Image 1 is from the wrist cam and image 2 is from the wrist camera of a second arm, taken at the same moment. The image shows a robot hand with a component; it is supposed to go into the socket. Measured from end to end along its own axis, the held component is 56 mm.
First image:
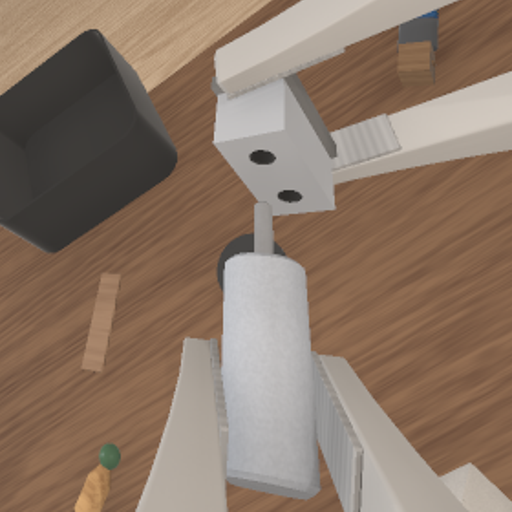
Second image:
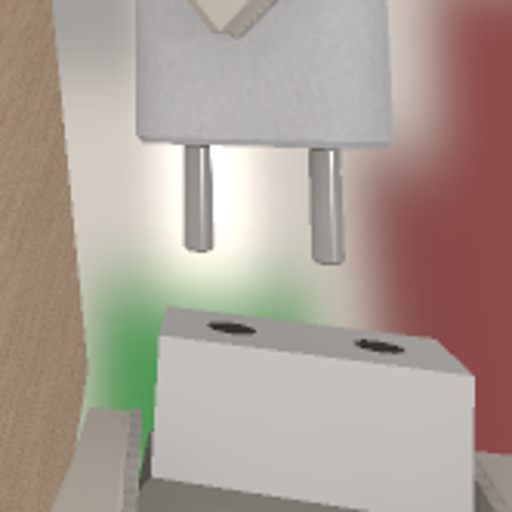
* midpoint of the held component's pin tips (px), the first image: (262, 221)
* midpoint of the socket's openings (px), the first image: (276, 177)
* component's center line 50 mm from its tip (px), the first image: (267, 452)
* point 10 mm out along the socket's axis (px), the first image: (276, 211)
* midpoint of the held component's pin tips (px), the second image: (261, 256)
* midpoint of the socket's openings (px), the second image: (304, 337)
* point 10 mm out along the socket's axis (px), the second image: (307, 259)
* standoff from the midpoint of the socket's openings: 8.9 mm
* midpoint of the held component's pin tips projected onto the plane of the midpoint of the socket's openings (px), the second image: (258, 322)
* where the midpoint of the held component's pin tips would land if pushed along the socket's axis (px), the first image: (263, 191)
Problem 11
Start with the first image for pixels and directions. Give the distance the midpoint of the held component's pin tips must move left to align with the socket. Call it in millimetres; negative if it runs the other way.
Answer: -3.4
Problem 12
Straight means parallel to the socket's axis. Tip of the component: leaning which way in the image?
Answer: Left
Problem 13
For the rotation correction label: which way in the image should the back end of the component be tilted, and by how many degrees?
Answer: Left, 2°
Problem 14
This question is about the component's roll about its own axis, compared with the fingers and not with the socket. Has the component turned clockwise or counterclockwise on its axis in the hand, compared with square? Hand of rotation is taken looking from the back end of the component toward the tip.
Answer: counterclockwise
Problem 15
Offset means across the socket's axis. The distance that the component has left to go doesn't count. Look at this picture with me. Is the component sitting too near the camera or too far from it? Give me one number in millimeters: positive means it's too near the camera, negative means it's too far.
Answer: -7.5 mm
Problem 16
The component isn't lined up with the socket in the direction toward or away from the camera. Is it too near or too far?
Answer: Too far
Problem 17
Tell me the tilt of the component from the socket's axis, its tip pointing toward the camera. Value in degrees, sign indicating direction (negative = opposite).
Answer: 4
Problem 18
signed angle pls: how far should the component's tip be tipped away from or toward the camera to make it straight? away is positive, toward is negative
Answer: +4°
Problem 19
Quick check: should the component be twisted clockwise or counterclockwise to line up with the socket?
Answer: counterclockwise
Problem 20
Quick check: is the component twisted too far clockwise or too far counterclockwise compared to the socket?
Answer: clockwise
